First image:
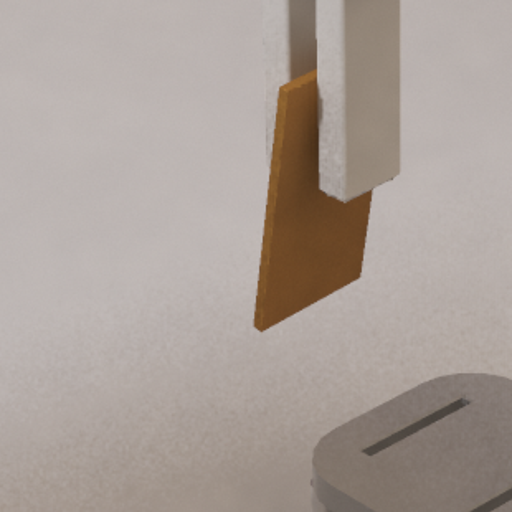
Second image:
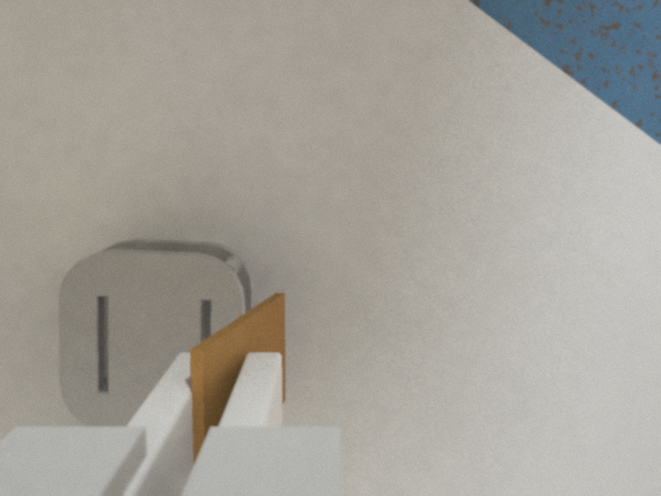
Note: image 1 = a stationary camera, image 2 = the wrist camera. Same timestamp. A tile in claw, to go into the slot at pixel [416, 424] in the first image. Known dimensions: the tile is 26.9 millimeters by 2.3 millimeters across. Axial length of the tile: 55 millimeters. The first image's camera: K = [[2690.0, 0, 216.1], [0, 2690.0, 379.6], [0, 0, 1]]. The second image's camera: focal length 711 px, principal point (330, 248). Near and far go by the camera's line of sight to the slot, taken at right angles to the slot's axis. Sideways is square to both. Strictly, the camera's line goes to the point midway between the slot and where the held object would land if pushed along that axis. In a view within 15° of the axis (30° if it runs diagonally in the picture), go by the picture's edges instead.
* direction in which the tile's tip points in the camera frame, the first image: [-0.07, 0.75, 0.65]
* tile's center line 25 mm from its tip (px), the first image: (320, 198)
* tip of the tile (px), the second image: (281, 346)
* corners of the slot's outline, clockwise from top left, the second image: (201, 300), (210, 300), (209, 396), (199, 396)
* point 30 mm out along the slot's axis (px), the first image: (417, 289)
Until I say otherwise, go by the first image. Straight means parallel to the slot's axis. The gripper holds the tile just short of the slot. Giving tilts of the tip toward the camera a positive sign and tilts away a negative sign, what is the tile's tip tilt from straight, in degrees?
-9°
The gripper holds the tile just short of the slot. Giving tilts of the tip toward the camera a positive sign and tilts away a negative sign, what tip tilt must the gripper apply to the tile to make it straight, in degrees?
+9°
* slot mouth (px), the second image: (205, 348)
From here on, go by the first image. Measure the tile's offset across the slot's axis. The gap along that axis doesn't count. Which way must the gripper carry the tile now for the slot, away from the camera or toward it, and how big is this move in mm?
Toward the camera, 10.9 mm.
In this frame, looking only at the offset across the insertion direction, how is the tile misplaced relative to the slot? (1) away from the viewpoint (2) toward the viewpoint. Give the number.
1
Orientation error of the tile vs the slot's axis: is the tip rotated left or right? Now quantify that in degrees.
left, 7°
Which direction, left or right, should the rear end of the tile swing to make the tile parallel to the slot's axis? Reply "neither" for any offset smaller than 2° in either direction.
left
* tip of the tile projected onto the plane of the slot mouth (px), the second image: (286, 325)
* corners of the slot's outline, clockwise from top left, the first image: (360, 449), (461, 395), (471, 400), (370, 454)
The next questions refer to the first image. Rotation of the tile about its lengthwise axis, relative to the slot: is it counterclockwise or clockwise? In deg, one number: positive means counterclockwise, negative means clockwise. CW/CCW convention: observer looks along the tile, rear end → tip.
2
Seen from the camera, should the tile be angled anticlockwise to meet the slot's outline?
No
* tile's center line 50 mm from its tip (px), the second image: (208, 416)
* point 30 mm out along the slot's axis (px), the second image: (183, 385)
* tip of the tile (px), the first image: (307, 302)
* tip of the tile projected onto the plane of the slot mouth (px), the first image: (309, 395)
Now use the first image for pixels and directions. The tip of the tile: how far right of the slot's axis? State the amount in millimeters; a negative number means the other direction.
-20.8
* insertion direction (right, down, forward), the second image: [0.00, -0.14, 0.99]
